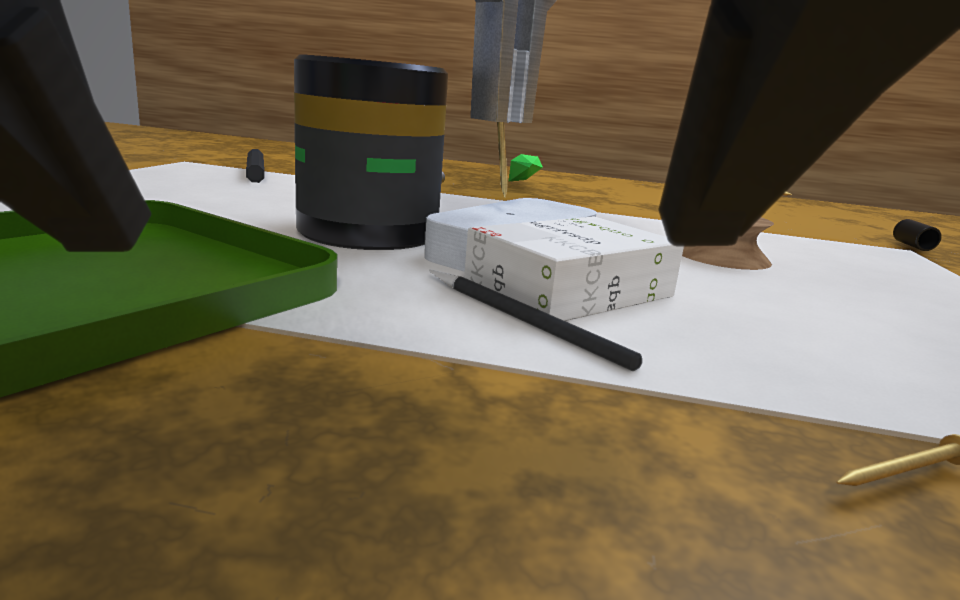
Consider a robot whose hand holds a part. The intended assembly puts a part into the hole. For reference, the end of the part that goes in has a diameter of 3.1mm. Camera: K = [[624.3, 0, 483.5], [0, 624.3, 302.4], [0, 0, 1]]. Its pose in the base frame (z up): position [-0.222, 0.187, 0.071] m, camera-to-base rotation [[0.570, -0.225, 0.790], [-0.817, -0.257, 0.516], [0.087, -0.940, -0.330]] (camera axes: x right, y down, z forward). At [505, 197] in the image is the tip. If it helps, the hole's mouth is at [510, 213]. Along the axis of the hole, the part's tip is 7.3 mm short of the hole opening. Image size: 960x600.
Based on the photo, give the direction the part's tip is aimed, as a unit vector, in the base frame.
[0.12, -0.11, -0.99]

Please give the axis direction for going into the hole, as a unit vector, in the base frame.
[0.00, 0.00, -1.00]

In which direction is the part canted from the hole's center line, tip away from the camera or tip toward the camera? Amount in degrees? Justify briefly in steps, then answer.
If it were straight, the part would be seen about 80° from end-on
It's seen about 78° from end-on
Its tail end leans 80 - 78 = 2° toward the camera, so its tip points away from the camera
So: Away, 2 deg

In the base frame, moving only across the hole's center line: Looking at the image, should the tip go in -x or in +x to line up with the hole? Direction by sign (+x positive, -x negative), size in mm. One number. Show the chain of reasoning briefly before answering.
Move right ≈ 3.1 mm, along [0.53, -0.85, 0.00]
Move away from the camera ≈ 1.3 mm, along [0.85, 0.53, 0.00]
x: 3.1 × 0.53 + 1.3 × 0.85 = 2.7 mm
So: 2.7

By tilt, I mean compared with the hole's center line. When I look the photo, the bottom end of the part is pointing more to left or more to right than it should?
right
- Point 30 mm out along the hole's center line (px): [517, 145]
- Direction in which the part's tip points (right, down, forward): [0.07, 0.93, 0.37]
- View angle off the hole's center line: 79 deg
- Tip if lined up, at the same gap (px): [512, 197]
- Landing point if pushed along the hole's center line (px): [503, 213]
